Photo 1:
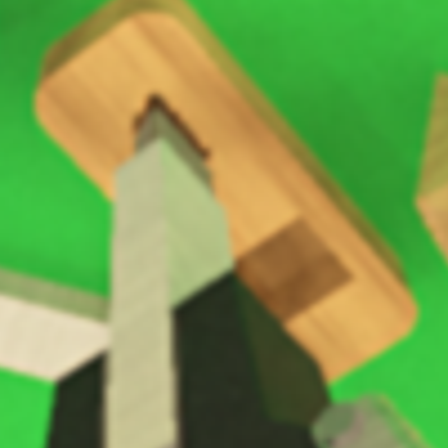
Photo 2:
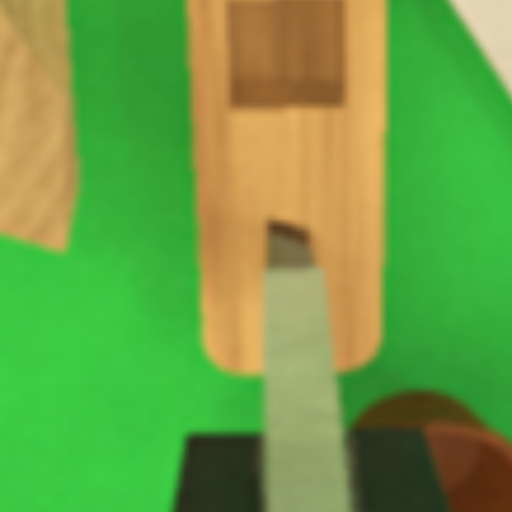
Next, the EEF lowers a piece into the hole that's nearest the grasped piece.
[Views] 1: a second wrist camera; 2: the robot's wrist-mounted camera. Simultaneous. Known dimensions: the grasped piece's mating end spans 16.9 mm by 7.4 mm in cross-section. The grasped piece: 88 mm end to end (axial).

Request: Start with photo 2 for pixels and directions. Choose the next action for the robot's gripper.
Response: It's lined up and straight, so slide it straight in.
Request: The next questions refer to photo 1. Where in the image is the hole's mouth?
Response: [168, 138]
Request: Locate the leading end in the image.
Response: [168, 150]
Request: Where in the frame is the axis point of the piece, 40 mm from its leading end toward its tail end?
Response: [175, 274]
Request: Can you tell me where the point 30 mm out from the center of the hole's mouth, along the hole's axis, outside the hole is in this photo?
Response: [172, 224]
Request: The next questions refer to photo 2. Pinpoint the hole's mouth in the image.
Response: [289, 263]
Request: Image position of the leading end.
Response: [290, 275]
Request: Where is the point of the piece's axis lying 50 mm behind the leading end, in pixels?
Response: [301, 448]
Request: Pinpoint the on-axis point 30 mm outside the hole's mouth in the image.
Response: [295, 354]
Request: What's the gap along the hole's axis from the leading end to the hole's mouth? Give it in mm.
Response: 4.5 mm
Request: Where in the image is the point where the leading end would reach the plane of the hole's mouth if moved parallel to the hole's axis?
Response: [289, 263]
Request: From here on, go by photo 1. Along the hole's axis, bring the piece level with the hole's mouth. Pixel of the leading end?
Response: [168, 138]
